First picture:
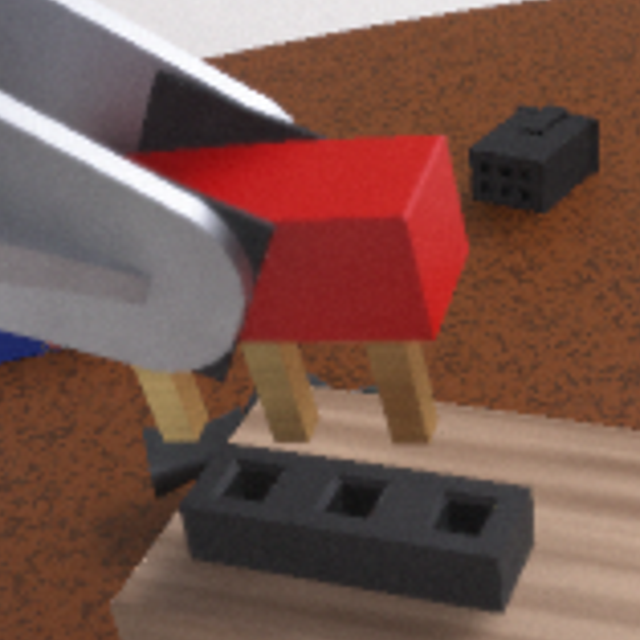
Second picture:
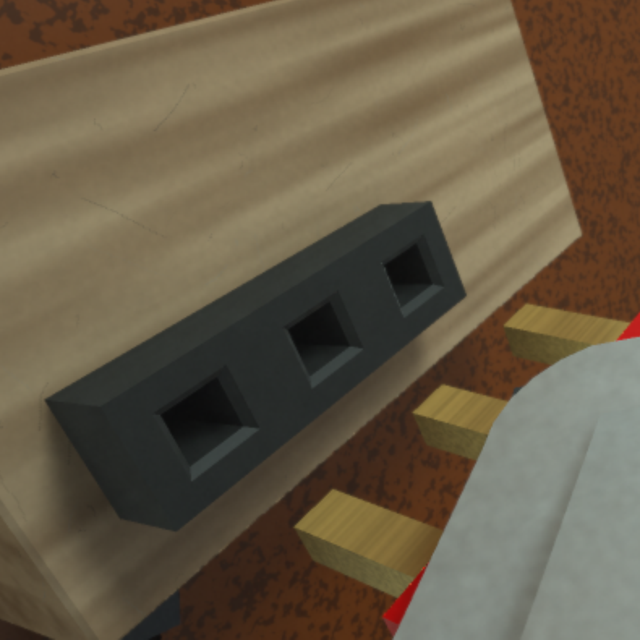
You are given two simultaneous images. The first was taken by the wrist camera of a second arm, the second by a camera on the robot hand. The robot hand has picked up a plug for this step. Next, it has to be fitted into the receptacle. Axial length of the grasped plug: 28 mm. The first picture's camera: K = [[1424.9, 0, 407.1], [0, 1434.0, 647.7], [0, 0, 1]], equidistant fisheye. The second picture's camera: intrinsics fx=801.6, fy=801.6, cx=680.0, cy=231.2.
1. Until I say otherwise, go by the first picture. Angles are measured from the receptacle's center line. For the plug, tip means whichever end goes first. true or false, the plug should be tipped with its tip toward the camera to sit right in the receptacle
true

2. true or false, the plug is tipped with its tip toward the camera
false

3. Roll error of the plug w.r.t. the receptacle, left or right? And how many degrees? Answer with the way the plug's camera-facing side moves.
Right, 5°

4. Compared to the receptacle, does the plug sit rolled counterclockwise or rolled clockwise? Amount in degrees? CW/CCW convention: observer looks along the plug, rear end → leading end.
Counterclockwise, 5°

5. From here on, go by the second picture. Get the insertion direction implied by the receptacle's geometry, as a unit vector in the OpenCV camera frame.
[-0.89, 0.03, 0.46]

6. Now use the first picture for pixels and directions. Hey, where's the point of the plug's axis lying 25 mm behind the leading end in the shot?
[226, 213]

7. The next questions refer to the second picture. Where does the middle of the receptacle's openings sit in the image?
[325, 338]

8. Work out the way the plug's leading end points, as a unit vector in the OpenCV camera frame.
[-0.88, -0.10, 0.47]

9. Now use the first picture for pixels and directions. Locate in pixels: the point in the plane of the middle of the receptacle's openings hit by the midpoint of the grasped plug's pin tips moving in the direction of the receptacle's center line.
[313, 528]

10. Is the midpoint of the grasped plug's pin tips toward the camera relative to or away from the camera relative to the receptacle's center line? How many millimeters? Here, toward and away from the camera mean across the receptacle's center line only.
Toward, 4 mm

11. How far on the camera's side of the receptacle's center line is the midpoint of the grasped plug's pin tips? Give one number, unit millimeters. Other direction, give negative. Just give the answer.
4

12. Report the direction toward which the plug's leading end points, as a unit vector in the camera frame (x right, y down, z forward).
[0.19, 0.64, 0.74]

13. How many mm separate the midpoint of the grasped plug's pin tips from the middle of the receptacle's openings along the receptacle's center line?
12 mm

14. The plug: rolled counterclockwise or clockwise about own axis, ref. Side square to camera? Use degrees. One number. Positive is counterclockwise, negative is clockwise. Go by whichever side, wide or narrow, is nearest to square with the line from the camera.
-29

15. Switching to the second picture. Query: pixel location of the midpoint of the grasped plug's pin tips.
[434, 414]

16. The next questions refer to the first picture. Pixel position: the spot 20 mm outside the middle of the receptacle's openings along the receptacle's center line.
[329, 331]

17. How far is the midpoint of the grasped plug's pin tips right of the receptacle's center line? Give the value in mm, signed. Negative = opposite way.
-4

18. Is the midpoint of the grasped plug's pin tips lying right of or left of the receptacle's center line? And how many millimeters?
Left, 4 mm

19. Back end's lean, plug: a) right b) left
b

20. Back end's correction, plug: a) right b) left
a

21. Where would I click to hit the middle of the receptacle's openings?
[352, 495]

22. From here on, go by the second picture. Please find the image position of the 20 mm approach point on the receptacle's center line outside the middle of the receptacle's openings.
[498, 345]

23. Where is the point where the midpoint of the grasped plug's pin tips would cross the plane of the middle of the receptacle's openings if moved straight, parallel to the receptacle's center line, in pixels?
[334, 404]

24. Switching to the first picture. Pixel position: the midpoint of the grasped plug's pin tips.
[297, 430]

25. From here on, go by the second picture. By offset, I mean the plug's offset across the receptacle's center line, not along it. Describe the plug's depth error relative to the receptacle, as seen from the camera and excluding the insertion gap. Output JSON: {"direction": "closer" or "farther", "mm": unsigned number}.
{"direction": "farther", "mm": 2}

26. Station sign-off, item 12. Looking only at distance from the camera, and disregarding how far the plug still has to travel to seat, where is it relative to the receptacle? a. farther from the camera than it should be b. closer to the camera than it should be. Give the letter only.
a
